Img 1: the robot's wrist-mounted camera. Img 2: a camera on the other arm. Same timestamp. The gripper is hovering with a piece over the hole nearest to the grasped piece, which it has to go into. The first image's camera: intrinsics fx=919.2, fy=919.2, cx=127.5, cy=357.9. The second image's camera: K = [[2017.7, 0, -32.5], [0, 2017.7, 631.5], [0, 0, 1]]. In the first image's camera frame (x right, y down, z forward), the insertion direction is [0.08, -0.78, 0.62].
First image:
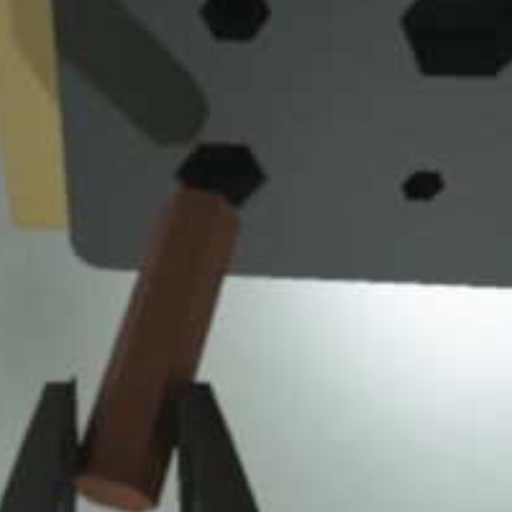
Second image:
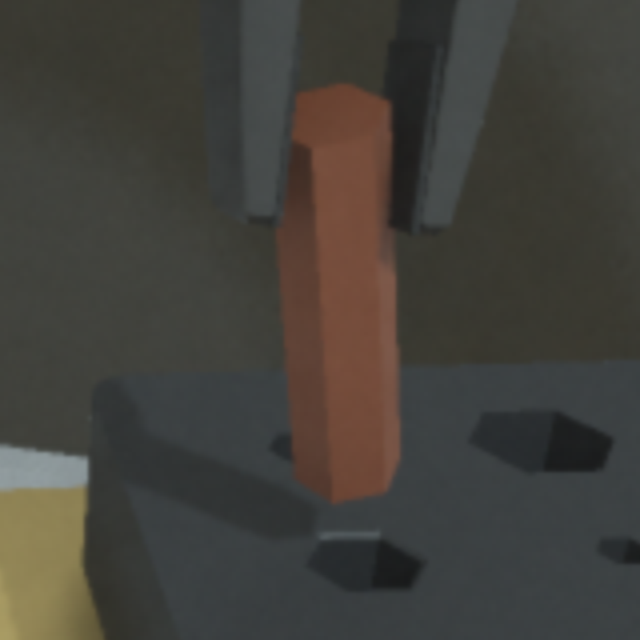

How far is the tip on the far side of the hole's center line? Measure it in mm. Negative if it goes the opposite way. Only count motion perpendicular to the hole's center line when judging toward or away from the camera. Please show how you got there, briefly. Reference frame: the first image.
The first image: tip at (201,213), hole at (220,177)
The second image: tip at (347,468), hole at (364,560)
Let g be the gap along the axis, d the offset away from the first image's camera, and s the offset to the right in the first image
s ≈ -2.6 mm
In the first image it looks 4.9 mm out along the axis: 0.65 g + 0.76 d + 0.01 s = 4.9
In the second image it looks 9.4 mm out along the axis: 0.87 g - 0.46 d + 0.19 s = 9.4
Solving: g = 10.2 mm, d = -2.2 mm
Answer: -2.2
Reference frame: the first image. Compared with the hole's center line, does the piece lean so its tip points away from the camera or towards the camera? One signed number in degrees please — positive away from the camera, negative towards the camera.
-10
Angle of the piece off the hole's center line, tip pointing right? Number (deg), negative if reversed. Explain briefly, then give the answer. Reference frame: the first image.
Tip at (201,213)
30 mm back along its center line: (141,402)
If it were straight, that would be at (194,387)
The difference has a component of 54.0 px left
At about 8.29 px/mm, that's 54.0 / 8.29 = 6.5 mm
Its tail end leans asin(6.5 / 30) = 13° that way, so its tip points right
Answer: 13
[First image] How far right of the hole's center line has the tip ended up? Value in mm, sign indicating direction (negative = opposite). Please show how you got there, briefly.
Tip at (201,213), hole at (220,177)
Gap along the axis ≈ 10.2 mm
Pushed straight in, it lands at (203,165)
Its miss has a component of 17.6 px left
Scale that way ≈ 6.88 px/mm
Offset = 17.6 / 6.88 = 2.6 mm
Answer: -2.6
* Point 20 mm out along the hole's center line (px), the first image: (218,275)
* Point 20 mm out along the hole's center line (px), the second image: (389,393)
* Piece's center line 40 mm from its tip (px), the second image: (330,140)
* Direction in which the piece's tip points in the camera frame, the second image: [0.17, 0.70, 0.69]
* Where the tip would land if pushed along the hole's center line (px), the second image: (335,551)
